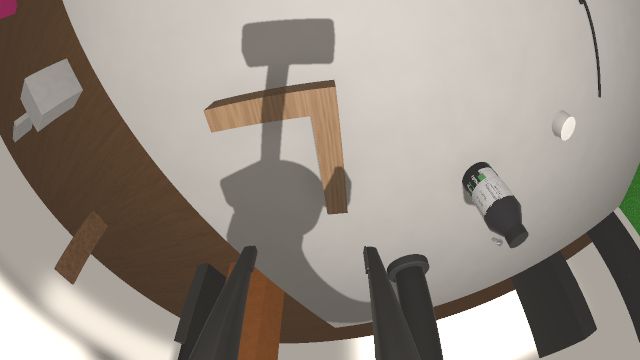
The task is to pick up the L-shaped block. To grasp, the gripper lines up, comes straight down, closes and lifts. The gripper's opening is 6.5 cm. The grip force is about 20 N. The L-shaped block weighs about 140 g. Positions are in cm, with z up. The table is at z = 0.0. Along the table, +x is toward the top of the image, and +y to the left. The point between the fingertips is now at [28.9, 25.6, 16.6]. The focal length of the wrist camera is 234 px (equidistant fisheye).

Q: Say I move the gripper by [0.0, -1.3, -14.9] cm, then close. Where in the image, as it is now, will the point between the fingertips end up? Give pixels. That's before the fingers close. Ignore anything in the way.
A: [327, 134]

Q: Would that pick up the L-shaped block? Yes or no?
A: Yes
